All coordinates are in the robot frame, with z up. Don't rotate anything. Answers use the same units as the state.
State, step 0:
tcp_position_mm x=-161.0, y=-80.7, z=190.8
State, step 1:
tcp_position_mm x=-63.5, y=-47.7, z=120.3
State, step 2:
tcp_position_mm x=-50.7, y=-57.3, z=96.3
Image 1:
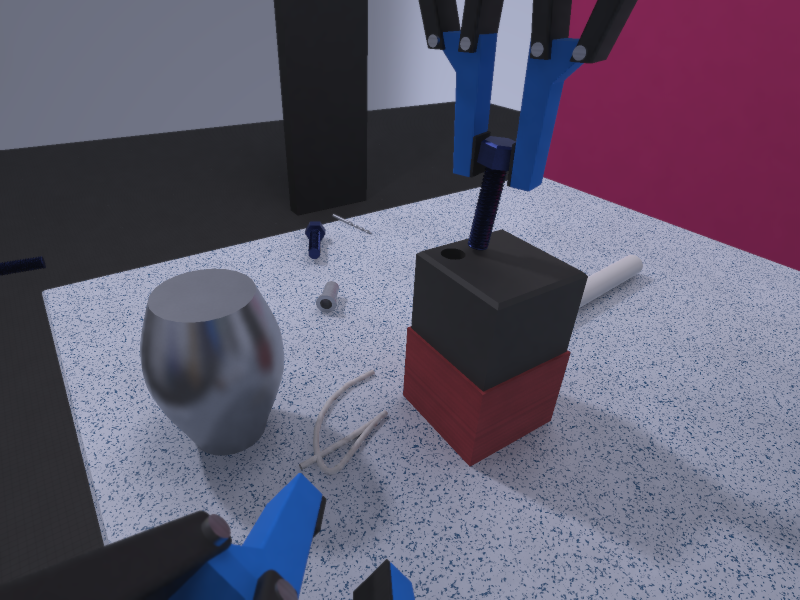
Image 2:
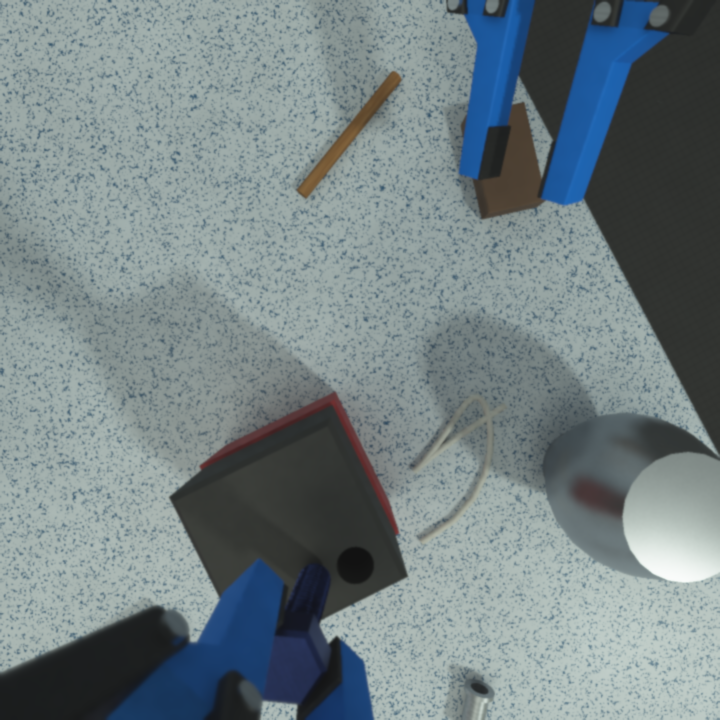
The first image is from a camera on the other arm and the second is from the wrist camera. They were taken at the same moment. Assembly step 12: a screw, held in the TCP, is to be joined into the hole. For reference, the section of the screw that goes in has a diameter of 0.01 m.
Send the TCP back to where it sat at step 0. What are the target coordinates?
x=-161.0, y=-80.7, z=190.8
